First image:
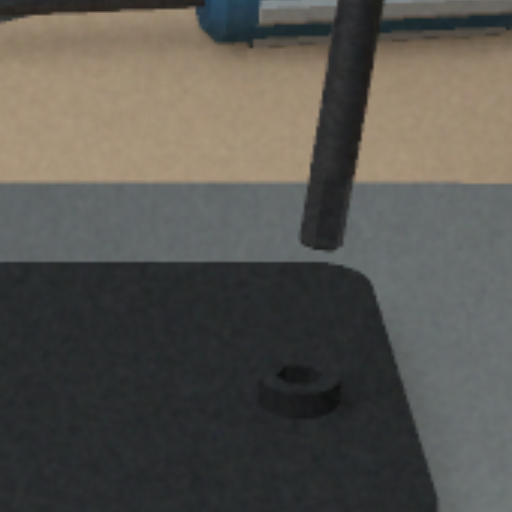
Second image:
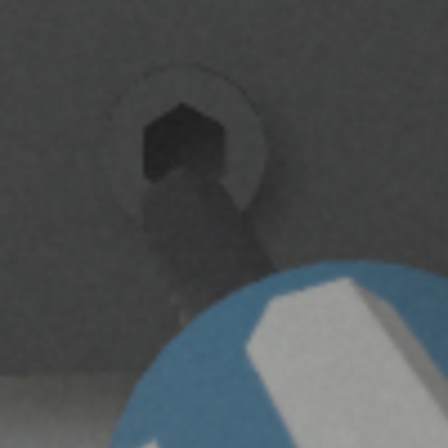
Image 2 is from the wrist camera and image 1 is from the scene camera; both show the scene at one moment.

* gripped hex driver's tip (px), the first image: (320, 245)
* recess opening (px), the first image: (299, 374)
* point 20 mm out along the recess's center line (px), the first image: (306, 237)
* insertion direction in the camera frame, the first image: [-0.03, 0.93, 0.37]
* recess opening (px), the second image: (184, 151)
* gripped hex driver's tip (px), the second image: (183, 212)
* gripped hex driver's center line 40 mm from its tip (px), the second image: (292, 413)
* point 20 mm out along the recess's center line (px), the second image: (184, 182)
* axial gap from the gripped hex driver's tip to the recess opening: 19 mm
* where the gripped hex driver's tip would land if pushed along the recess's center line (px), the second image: (183, 180)
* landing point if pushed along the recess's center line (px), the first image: (313, 375)
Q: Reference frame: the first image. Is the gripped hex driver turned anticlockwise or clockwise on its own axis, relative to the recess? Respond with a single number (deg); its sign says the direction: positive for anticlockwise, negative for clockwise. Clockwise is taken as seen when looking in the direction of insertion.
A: 5
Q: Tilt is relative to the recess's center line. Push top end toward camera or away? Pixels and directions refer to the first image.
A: toward
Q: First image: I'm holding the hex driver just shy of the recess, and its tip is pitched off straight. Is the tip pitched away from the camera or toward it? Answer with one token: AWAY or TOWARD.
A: TOWARD
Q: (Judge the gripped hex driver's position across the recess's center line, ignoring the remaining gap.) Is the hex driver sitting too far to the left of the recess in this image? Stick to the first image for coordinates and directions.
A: No
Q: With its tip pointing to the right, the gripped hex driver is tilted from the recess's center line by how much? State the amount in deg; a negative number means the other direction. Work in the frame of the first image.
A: -6
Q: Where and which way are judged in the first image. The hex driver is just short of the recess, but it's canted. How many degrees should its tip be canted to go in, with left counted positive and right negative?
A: -6°
